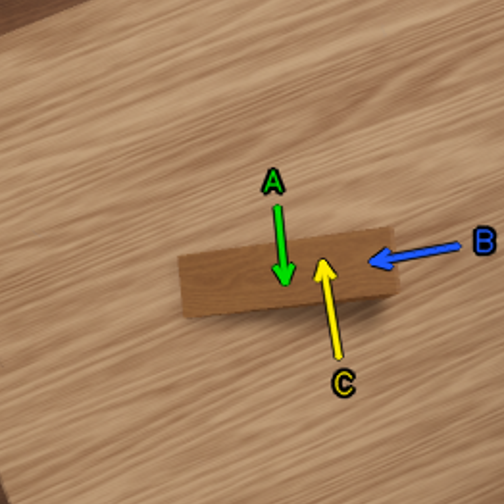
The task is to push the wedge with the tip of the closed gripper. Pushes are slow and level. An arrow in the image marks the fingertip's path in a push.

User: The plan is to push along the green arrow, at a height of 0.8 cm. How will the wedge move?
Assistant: It slides, and turns counterclockwise by about 35° (seen from above).
